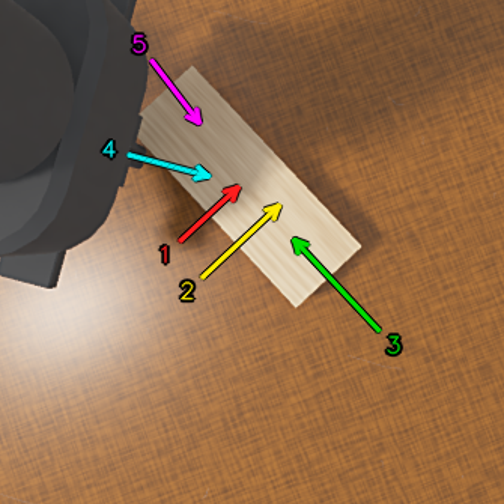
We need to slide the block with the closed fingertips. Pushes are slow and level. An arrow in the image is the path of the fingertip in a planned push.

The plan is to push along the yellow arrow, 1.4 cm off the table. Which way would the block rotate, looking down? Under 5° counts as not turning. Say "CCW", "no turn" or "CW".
CCW
